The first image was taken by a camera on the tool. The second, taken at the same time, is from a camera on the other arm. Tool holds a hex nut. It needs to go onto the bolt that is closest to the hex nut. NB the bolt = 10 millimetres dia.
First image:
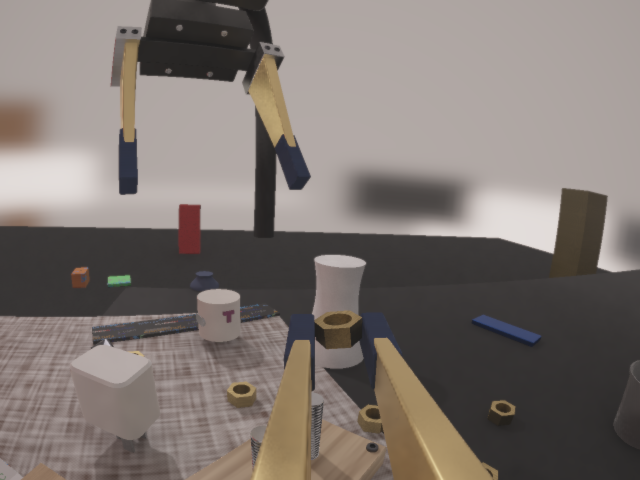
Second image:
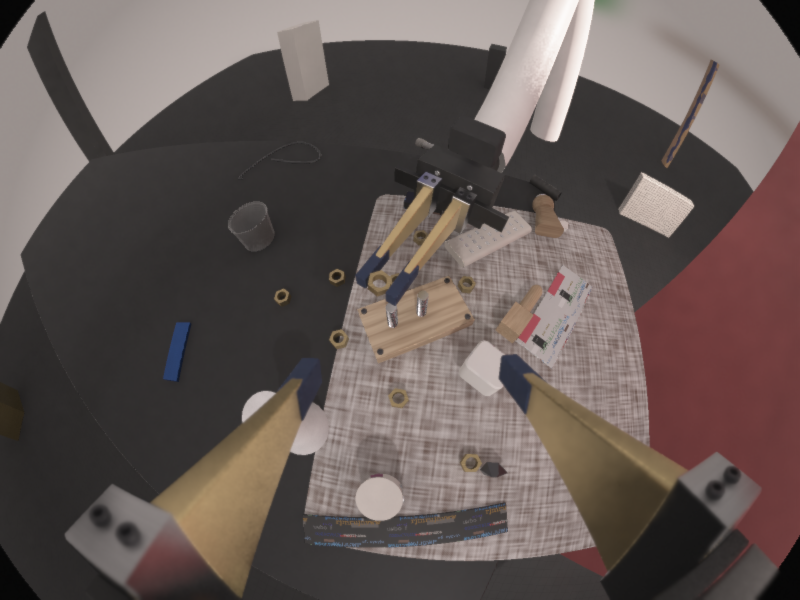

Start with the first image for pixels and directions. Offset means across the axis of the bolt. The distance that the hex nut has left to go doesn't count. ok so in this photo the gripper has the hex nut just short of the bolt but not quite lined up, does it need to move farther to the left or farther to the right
farther to the left
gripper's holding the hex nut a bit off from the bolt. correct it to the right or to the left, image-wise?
to the left
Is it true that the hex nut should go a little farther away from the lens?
No
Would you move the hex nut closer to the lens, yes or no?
Yes
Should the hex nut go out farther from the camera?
No
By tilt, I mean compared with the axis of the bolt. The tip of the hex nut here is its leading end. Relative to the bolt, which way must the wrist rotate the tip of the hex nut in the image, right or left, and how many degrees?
Left, 10 degrees
